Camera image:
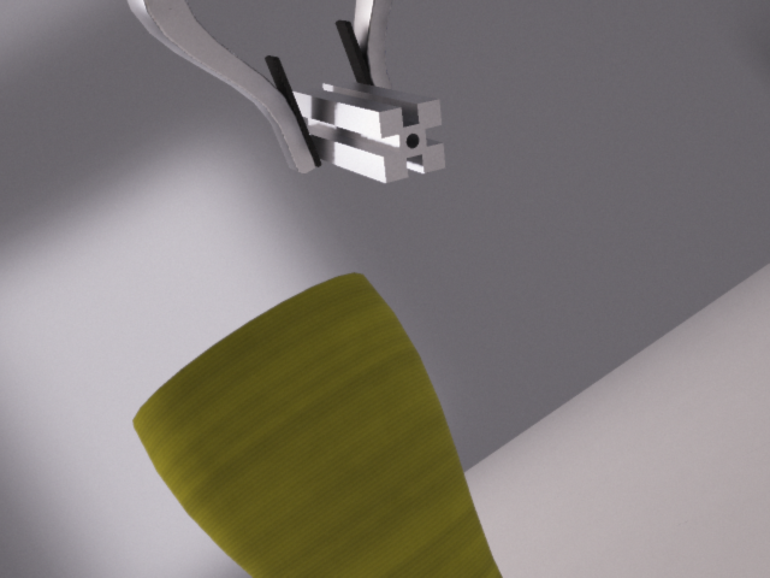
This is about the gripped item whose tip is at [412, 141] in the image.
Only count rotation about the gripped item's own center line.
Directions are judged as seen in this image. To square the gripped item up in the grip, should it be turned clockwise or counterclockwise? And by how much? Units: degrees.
15.1 degrees counterclockwise
